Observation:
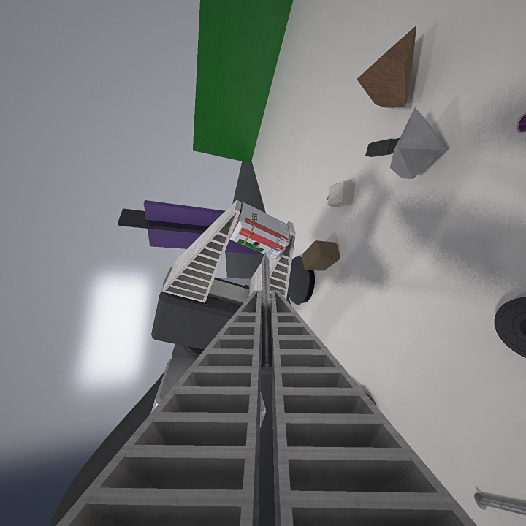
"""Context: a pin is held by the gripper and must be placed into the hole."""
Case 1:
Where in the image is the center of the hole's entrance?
(256, 244)
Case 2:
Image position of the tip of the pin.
(265, 252)
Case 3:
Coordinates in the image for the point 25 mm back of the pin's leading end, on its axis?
(265, 285)
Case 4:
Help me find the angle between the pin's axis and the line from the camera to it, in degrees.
44.6
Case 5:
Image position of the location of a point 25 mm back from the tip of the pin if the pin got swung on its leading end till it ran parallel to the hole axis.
(264, 284)
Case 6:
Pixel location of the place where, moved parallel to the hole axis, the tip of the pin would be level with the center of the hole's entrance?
(265, 245)
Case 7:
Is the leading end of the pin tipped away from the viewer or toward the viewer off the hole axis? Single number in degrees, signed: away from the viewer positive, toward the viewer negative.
-3.6
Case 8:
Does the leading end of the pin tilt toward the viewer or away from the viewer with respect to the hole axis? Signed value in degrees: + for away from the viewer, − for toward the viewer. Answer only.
-3.6
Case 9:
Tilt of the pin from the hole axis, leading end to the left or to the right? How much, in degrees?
1.8° left
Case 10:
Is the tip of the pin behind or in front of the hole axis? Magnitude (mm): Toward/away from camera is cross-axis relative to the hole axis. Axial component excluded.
0.4 mm behind
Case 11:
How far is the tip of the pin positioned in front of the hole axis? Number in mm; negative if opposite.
-0.4
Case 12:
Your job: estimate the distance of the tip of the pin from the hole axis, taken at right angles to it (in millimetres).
5.8
